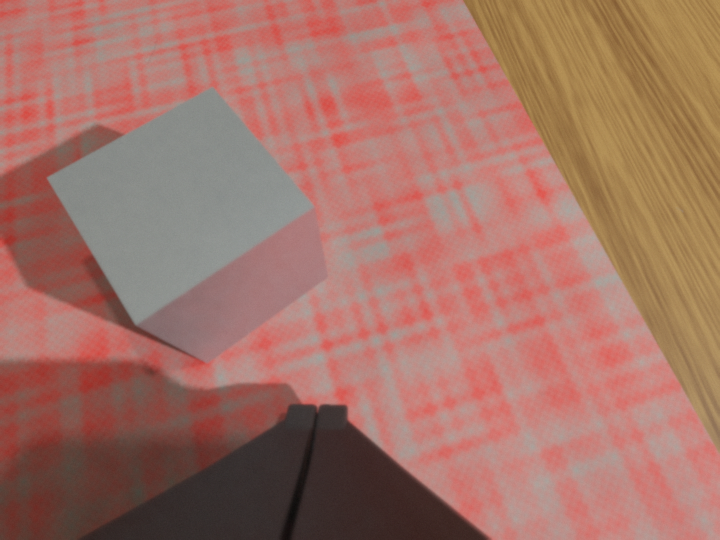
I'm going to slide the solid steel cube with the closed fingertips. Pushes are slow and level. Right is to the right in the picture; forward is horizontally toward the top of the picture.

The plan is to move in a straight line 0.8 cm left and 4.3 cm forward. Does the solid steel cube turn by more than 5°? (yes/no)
yes

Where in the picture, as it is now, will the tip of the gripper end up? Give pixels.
[294, 261]

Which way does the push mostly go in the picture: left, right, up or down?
up

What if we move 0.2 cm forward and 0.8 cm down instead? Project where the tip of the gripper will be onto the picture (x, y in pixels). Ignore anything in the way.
[321, 419]
